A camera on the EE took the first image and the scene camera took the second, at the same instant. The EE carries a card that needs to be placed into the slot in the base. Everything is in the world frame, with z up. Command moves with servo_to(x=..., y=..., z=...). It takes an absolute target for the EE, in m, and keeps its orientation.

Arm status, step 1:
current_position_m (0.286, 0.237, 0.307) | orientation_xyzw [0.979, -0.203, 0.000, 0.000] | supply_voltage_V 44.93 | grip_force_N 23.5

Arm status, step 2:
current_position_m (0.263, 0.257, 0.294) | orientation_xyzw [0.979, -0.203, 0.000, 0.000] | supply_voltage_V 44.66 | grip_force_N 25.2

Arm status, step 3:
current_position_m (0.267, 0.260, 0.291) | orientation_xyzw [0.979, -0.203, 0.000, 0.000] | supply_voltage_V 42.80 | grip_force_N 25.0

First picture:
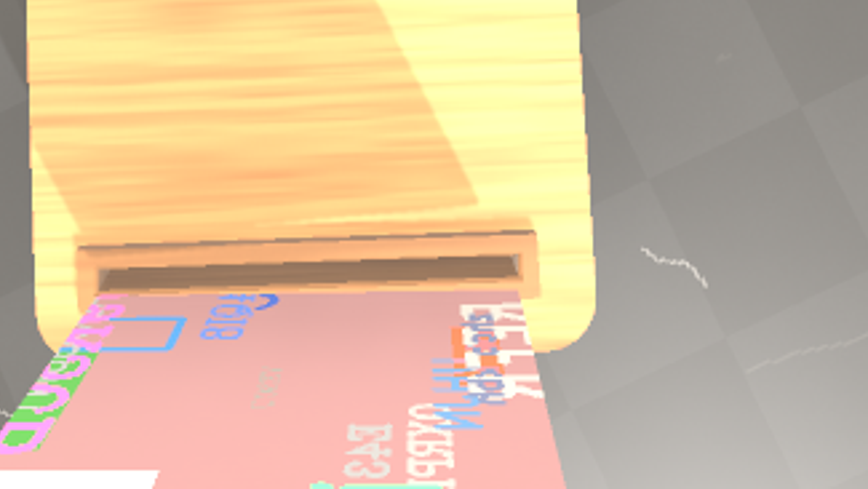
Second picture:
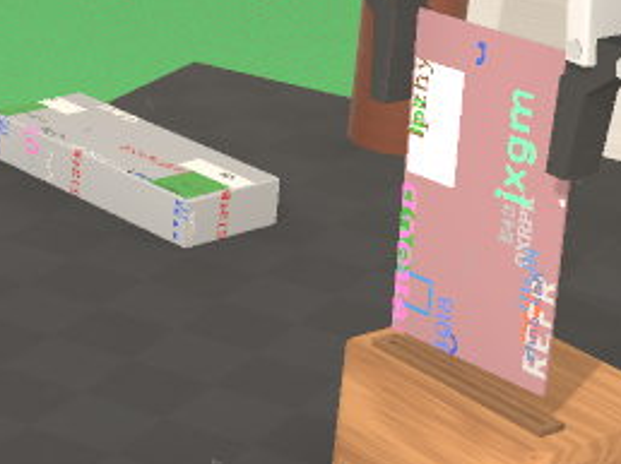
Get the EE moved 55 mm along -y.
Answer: servo_to(x=0.267, y=0.205, z=0.291)

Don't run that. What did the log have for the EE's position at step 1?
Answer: (0.286, 0.237, 0.307)

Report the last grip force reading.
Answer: 25.0 N
